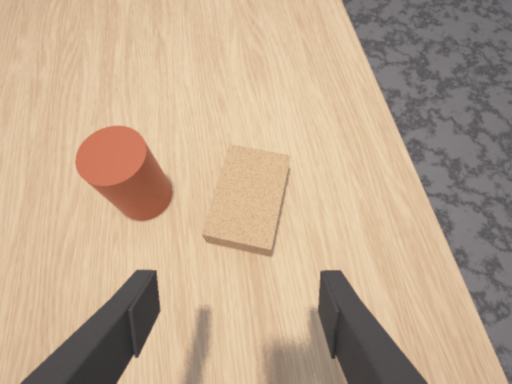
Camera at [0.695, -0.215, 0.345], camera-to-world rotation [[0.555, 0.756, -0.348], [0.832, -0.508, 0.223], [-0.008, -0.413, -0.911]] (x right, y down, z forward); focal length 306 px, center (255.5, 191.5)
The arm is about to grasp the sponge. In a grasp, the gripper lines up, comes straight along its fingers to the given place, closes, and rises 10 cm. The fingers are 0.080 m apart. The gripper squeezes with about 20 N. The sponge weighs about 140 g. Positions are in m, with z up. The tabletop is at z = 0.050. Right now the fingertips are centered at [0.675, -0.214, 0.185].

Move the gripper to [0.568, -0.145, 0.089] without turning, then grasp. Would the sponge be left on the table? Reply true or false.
true

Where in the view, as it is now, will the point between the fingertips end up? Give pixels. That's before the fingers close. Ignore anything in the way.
[245, 165]

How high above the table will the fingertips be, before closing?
0.039 m

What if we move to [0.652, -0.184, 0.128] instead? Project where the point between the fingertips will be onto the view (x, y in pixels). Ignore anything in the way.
[261, 248]

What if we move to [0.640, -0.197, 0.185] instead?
[230, 219]

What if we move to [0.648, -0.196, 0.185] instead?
[239, 229]

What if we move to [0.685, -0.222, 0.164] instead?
[238, 320]
